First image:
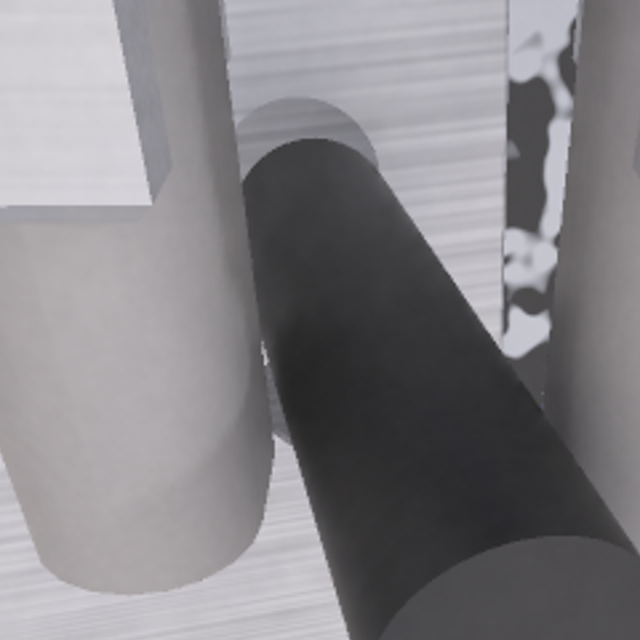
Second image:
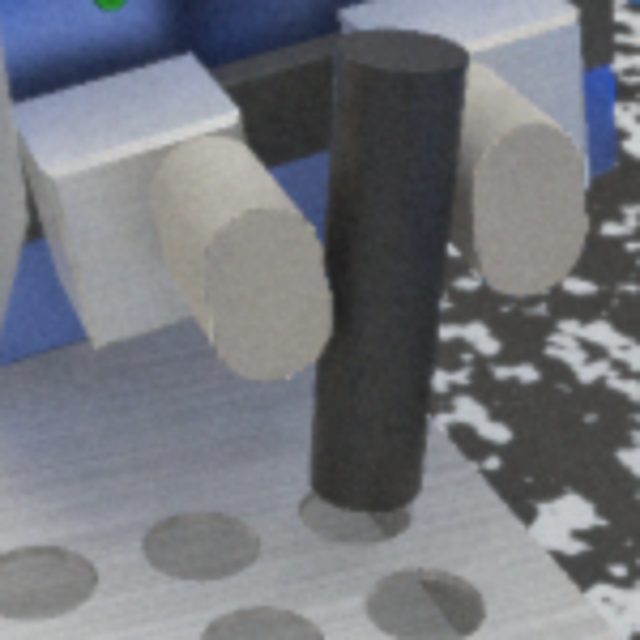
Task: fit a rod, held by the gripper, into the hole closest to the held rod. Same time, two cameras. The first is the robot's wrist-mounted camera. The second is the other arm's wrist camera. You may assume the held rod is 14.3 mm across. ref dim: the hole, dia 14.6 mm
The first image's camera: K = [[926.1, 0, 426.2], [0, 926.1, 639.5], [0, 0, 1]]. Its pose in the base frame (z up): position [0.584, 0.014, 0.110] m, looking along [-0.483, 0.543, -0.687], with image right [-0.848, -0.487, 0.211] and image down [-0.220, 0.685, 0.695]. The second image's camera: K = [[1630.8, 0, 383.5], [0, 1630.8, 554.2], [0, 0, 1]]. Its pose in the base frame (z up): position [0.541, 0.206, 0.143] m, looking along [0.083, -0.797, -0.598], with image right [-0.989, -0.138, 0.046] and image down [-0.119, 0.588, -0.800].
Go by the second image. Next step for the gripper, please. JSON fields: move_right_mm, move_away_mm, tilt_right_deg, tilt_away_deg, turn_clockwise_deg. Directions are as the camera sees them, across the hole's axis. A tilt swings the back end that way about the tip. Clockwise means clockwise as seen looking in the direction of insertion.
{"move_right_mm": -1.0, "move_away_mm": 1.2, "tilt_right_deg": -2, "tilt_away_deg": -2, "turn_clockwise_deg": 0}
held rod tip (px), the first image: x=315, y=228
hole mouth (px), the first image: x=300, y=188
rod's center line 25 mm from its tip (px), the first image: x=378, y=363
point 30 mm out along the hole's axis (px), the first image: x=353, y=349
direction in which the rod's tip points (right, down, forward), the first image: [-0.25, -0.67, 0.69]
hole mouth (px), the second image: x=355, y=511
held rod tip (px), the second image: x=365, y=481
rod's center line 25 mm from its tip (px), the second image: x=381, y=300
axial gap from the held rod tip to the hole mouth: 5.4 mm
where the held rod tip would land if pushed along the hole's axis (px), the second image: x=363, y=516
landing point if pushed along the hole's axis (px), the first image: x=307, y=205
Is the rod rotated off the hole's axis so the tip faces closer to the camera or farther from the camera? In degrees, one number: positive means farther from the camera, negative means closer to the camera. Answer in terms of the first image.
+0.5
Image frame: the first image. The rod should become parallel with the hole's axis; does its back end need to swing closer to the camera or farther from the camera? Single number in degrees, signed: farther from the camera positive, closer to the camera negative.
+0.5
